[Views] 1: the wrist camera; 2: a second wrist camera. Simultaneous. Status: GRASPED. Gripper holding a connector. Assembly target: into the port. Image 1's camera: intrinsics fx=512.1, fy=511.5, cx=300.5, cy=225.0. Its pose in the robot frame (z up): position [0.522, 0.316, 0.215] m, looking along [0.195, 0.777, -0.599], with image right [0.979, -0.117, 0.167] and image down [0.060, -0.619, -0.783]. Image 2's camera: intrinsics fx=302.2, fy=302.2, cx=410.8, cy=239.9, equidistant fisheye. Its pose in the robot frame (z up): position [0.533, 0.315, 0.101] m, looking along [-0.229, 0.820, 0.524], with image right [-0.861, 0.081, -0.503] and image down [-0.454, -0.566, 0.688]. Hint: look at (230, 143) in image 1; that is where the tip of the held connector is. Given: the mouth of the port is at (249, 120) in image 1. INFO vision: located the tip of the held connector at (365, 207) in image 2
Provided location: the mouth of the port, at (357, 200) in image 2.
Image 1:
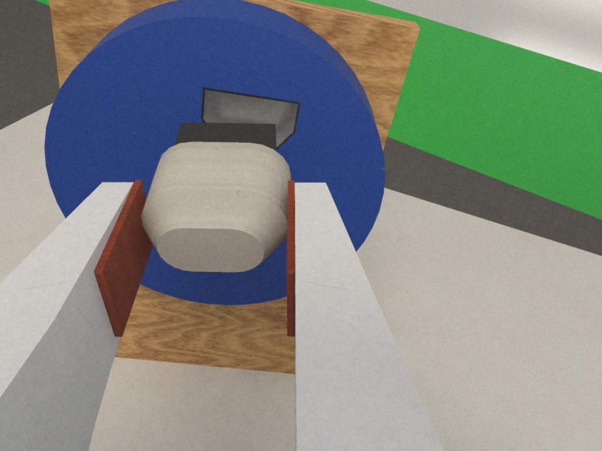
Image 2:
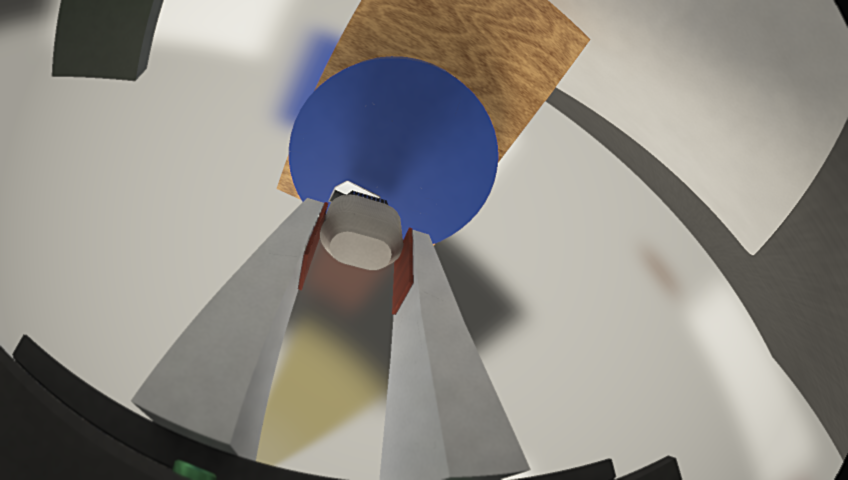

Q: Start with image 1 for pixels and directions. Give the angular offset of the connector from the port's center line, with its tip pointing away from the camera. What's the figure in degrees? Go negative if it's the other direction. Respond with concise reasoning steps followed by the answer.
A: Tip at (230, 143)
30 mm back along its center line: (211, 246)
If it were straight, that would be at (213, 229)
The difference has a component of 18.7 px away from the camera
At about 4.51 px/mm, that's 18.7 / 4.51 = 4.1 mm
Its rear end leans asin(4.1 / 30) = 8° that way, so its tip points toward the camera
So: -8

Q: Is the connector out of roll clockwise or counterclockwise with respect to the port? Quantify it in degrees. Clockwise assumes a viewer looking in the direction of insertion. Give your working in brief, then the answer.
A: Across its tip, its midline runs from (185, 142) to (276, 144)
Matched to the port, that would run from (185, 136) to (275, 149)
So it's rolled about 9° counterclockwise
So: Counterclockwise, 9 degrees

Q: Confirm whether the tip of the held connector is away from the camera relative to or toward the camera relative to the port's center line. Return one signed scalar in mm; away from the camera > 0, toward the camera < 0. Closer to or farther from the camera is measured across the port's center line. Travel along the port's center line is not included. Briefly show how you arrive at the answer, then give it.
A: Image 1: tip at (230, 143), port at (249, 120)
Image 2: tip at (365, 207), port at (357, 200)
Let g be the gap along the axis, d the offset away from image 1's camera, and s the offset to the right in image 1
s ≈ -3.1 mm
In image 1 it looks 5.4 mm out along the axis: 0.44 g + 0.9 d + 0.03 s = 5.4
In image 2 it looks 1.7 mm out along the axis: 0.52 g - 0.83 d - 0.22 s = 1.7
Solving: g = 6.6 mm, d = 2.9 mm
So: 2.9
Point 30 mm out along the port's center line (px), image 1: (237, 196)
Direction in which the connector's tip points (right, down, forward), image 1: [0.02, -0.71, 0.70]
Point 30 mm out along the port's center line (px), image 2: (345, 247)
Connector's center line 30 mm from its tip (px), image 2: (360, 249)
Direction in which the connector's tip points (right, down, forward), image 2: [-0.08, -0.51, 0.85]
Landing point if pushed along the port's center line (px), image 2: (367, 198)
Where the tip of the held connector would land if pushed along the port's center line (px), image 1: (233, 129)
